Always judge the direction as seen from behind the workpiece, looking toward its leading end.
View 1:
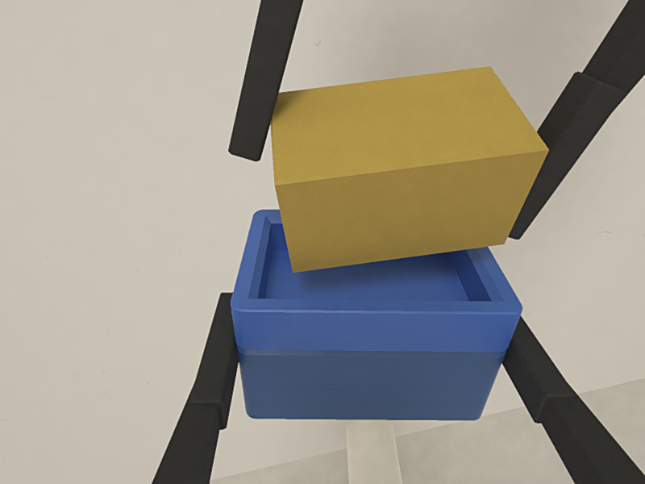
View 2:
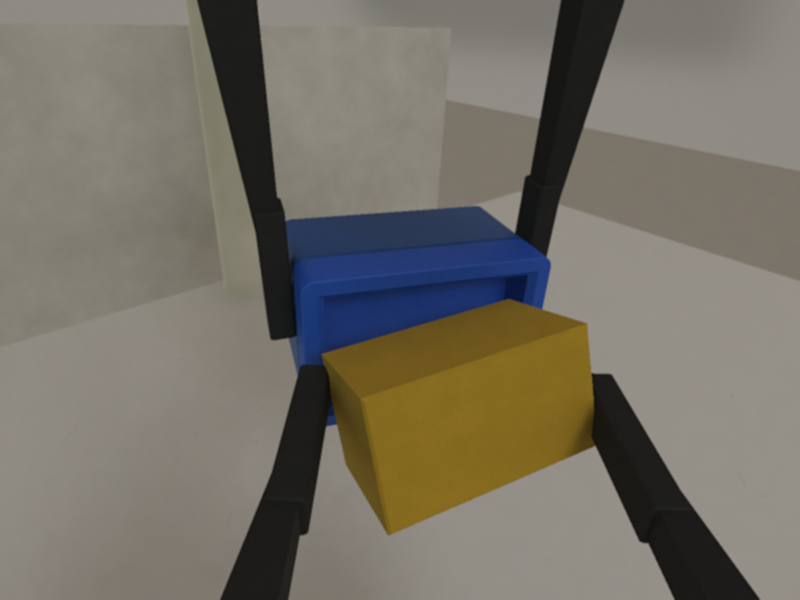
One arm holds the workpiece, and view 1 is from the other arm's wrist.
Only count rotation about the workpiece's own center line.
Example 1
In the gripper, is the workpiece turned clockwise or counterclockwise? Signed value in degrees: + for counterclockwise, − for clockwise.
13
